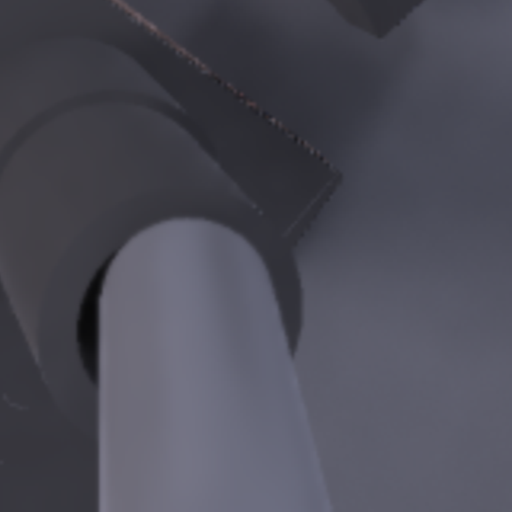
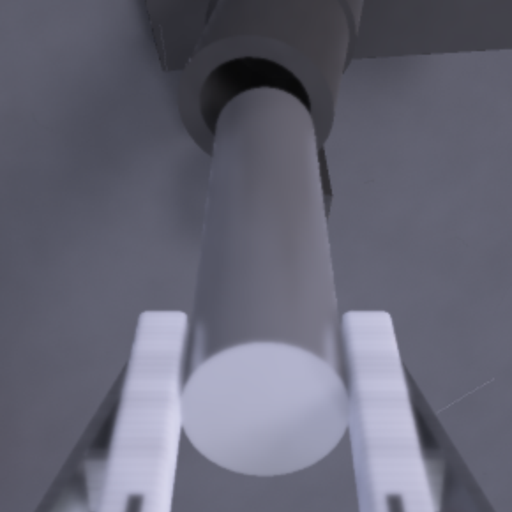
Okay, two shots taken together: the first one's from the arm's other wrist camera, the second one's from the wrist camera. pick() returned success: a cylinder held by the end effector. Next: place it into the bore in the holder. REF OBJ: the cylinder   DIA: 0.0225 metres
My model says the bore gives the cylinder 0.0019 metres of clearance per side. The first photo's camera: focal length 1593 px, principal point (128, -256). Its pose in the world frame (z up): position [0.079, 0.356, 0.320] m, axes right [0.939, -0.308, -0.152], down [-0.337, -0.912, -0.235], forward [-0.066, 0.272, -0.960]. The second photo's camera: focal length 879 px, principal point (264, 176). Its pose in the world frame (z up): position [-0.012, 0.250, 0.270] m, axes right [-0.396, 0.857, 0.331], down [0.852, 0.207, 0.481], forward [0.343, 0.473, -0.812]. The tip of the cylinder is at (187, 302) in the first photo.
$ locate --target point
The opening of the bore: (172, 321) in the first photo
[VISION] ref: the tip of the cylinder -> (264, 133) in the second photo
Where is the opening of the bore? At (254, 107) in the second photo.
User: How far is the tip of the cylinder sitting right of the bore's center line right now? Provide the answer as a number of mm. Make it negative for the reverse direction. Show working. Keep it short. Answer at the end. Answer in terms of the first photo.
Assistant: Tip at (187, 302), bore at (172, 321)
Gap along the axis ≈ 5.3 mm
Pushed straight in, it lands at (176, 286)
Its miss has a component of 3.3 px right
Scale that way ≈ 7.25 px/mm
Offset = 3.3 / 7.25 = 0.5 mm
So: 0.5

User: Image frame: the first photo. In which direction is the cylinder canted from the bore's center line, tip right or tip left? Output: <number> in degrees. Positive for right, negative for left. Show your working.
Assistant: Tip at (187, 302)
30 mm back along its center line: (202, 414)
If it were straight, that would be at (263, 412)
The difference has a component of 59.4 px left
At about 8.6 px/mm, that's 59.4 / 8.6 = 6.9 mm
Its rear end leans asin(6.9 / 30) = 13° that way, so its tip points right
So: 13

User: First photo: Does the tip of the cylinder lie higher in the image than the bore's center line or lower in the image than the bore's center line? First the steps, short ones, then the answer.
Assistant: Tip at (187, 302), bore at (172, 321)
Gap along the axis ≈ 5.3 mm
Pushed straight in, it lands at (176, 286)
Its miss has a component of 34.7 px up in the image
Scale that way ≈ 7.29 px/mm
Offset = 34.7 / 7.29 = 4.8 mm
So: higher
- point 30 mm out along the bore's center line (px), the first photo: (244, 430)
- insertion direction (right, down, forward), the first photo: [-0.25, -0.07, 0.97]
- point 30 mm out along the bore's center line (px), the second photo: (229, 182)
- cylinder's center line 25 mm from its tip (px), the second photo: (264, 181)
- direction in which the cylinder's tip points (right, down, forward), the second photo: [0.00, -0.43, 0.90]
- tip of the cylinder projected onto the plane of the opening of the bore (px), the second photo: (268, 121)
